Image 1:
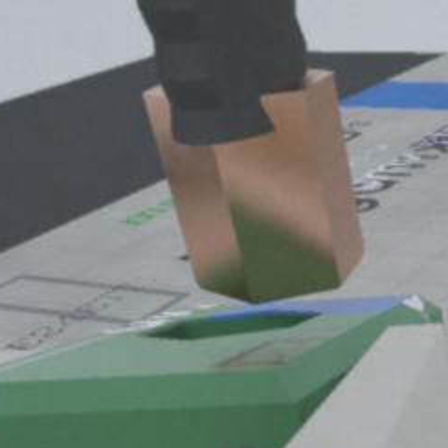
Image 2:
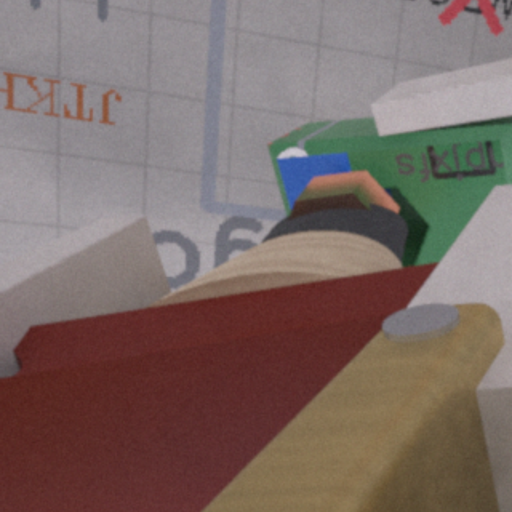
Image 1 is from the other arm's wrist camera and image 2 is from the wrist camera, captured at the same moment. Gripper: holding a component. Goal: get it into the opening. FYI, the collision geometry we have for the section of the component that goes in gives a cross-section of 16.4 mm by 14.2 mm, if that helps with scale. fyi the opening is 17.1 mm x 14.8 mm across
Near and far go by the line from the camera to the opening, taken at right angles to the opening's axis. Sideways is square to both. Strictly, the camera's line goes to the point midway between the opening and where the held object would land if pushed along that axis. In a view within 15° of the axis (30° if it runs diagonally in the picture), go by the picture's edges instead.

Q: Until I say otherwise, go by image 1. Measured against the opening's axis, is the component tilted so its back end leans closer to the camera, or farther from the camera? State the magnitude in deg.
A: 14 degrees closer
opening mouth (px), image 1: (233, 323)
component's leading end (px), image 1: (284, 274)
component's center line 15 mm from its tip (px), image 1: (250, 120)
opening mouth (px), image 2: (380, 230)
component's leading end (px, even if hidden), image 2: (349, 213)
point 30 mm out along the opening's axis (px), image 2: (310, 300)
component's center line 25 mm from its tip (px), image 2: (328, 255)
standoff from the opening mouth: 4.3 mm
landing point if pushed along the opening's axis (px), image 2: (358, 205)
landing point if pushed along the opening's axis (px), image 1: (291, 316)
